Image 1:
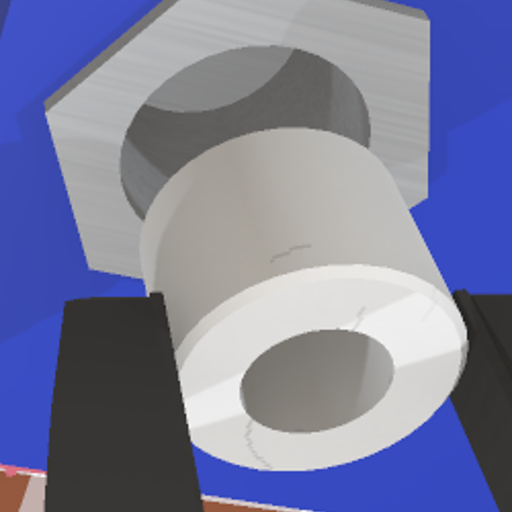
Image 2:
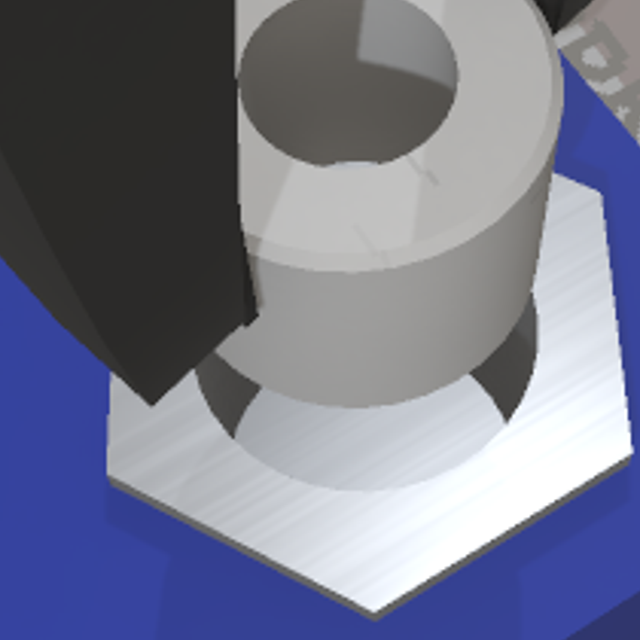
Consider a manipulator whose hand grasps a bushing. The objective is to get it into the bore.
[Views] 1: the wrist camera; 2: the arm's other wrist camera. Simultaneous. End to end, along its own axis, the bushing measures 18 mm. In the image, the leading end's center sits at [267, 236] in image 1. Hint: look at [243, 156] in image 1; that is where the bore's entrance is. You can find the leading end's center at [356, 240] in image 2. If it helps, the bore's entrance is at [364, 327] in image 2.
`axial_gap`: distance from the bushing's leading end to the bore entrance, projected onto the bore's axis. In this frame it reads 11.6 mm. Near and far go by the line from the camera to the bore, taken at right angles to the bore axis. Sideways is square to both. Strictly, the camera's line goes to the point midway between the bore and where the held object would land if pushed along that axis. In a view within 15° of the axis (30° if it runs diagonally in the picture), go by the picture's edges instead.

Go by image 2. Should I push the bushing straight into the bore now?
Yes. It's lined up and straight, so guide it straight in.
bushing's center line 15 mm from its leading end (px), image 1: [308, 359]
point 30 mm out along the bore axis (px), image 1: [319, 390]
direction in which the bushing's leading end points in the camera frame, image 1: [-0.02, -0.68, 0.73]
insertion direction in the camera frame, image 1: [-0.02, -0.68, 0.73]
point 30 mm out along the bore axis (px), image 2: [350, 67]
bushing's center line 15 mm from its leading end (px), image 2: [349, 103]
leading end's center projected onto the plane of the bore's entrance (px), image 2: [360, 324]
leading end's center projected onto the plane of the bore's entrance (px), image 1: [243, 159]
